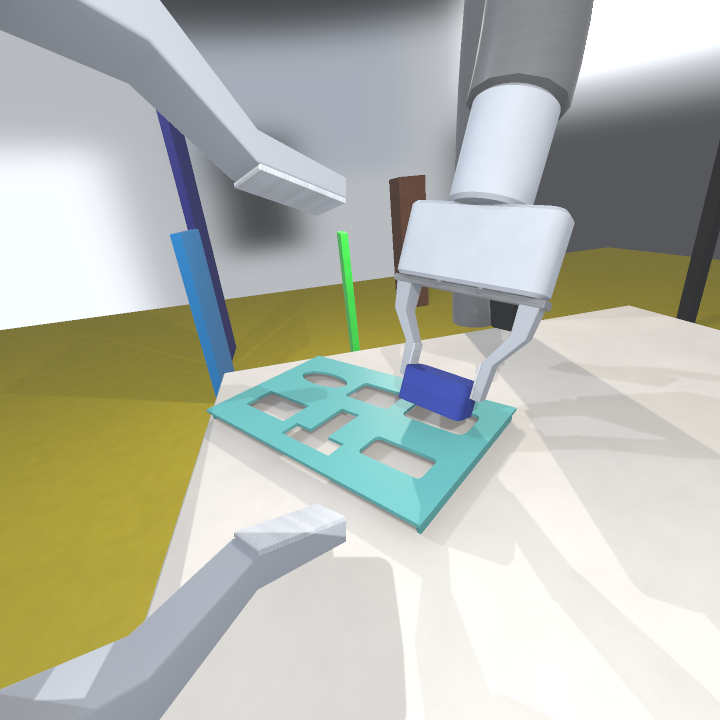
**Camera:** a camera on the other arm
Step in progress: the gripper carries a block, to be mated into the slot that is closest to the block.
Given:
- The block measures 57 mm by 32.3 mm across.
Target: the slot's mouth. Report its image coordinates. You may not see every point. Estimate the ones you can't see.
(440, 415)

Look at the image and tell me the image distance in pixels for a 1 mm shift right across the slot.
1.2

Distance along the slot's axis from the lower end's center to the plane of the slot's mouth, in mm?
11.1 mm

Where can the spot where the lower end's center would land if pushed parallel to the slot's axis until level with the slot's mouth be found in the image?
(434, 417)

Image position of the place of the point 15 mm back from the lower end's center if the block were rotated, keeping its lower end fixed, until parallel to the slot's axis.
(433, 390)

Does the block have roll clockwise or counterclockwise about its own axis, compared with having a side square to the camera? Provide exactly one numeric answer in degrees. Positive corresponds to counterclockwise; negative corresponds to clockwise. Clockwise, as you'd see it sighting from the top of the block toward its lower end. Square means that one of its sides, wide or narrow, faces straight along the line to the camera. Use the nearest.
-23

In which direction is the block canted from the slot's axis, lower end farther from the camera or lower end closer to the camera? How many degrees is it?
16° closer

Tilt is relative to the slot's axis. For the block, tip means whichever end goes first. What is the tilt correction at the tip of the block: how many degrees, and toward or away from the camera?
16° away from the camera

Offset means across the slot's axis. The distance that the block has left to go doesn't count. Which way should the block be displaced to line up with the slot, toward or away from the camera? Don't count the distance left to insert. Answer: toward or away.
away

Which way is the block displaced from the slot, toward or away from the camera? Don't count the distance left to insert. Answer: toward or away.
toward
